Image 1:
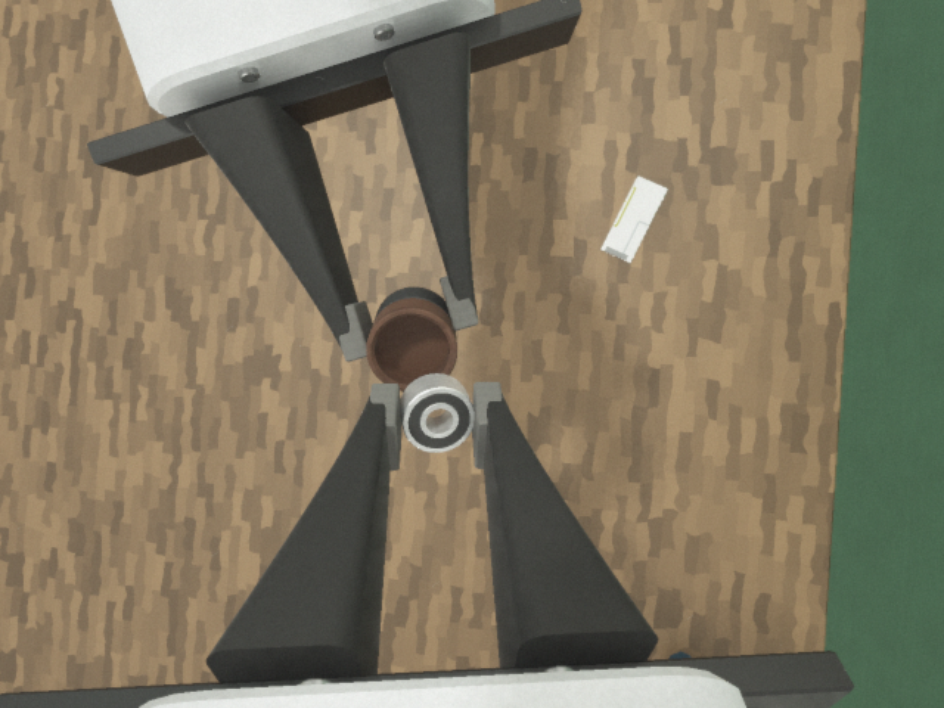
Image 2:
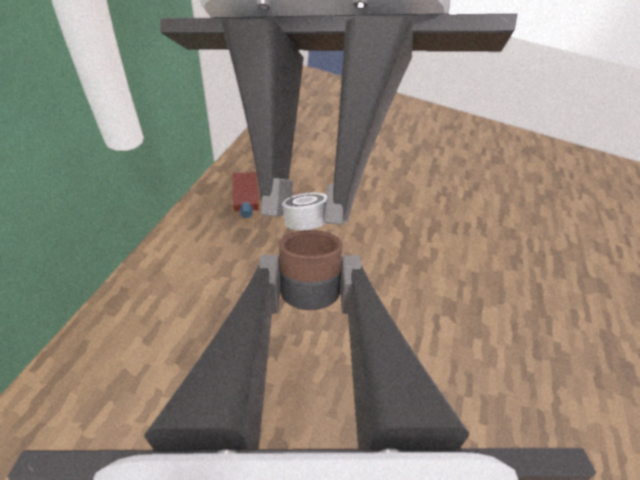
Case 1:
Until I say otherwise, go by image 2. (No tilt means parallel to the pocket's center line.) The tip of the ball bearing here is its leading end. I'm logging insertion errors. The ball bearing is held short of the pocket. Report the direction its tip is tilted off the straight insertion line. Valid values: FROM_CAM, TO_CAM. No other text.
TO_CAM

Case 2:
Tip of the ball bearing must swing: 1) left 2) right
1

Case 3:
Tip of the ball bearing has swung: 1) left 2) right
2

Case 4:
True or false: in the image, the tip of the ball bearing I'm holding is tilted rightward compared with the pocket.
True

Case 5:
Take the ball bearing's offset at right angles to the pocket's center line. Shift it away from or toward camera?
Toward

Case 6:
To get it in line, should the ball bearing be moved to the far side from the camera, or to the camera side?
To the camera side, 16 mm.

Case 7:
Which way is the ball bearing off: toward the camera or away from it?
Away from the camera, 16 mm.

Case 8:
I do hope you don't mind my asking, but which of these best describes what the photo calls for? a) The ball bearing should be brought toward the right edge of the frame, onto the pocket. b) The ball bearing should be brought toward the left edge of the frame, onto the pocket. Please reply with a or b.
a

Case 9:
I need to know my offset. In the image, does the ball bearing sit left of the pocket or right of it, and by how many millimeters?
Left of it, 1 mm

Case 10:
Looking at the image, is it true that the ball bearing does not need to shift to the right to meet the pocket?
No
